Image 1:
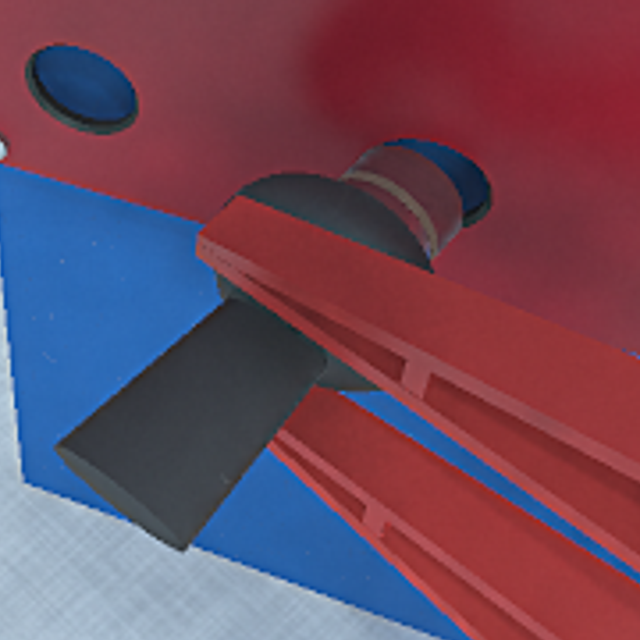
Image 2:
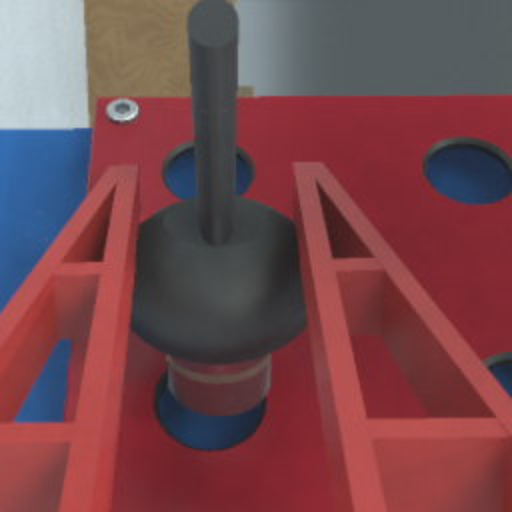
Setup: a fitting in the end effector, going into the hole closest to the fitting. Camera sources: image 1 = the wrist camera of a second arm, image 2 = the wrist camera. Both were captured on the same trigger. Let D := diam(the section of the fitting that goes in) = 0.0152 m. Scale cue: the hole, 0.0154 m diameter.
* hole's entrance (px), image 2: [209, 399]
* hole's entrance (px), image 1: [424, 186]
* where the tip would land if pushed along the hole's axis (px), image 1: [417, 176]
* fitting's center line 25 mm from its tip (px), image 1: [291, 316]
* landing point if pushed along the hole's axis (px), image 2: [219, 393]
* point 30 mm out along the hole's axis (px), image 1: [358, 371]
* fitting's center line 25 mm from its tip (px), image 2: [216, 238]
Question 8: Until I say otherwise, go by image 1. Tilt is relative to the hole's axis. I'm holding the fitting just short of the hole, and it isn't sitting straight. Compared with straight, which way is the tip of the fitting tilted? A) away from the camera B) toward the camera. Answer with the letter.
B
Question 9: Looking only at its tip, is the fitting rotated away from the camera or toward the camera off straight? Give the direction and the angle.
Toward the camera, 2.2°
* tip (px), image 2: [219, 384]
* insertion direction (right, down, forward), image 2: [0.01, 0.72, 0.70]
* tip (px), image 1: [412, 191]
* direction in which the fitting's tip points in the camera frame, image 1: [0.69, -0.61, 0.38]
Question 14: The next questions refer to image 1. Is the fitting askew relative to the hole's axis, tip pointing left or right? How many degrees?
19.2 degrees right
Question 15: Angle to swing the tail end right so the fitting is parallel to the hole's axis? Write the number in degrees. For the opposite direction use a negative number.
19.2
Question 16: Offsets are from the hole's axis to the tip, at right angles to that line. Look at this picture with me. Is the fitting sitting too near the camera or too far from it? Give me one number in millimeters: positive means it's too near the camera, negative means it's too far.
+1.4 mm
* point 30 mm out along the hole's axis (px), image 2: [209, 274]
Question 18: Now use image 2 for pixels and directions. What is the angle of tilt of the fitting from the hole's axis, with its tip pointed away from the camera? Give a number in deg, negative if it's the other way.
-19.3
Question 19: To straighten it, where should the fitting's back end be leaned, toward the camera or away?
It should be leaned toward the camera.
